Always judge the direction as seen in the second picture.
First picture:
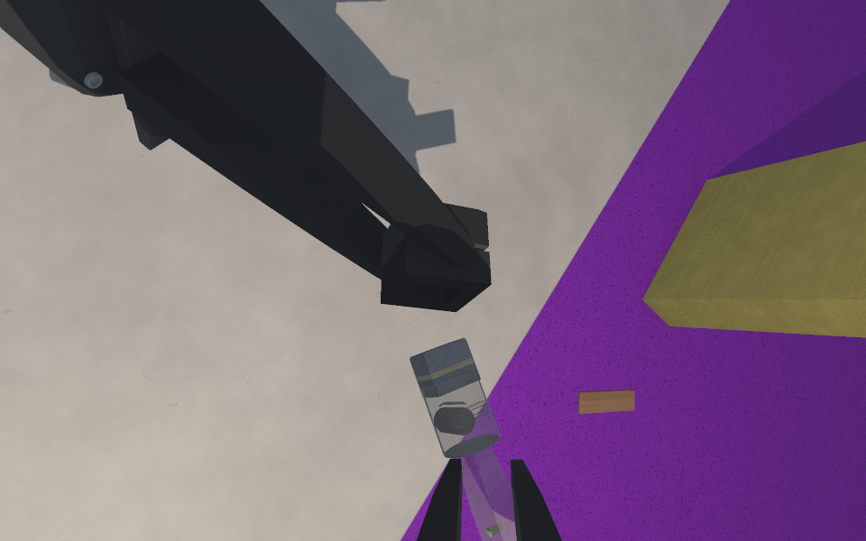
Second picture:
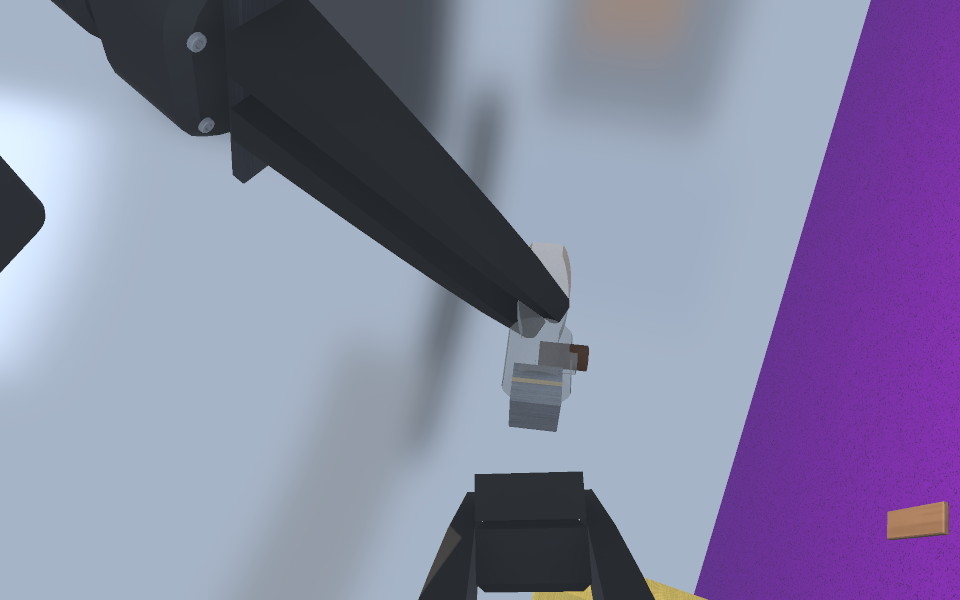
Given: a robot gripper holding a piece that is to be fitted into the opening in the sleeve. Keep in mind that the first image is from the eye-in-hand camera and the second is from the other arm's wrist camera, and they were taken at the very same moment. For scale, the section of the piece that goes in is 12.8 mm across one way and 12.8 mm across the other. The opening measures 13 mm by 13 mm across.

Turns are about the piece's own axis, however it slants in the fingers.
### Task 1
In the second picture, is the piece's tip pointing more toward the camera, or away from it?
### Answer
Toward

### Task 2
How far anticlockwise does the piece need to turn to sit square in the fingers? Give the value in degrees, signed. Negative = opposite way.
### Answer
-26.4

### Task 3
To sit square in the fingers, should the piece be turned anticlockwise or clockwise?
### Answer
Clockwise
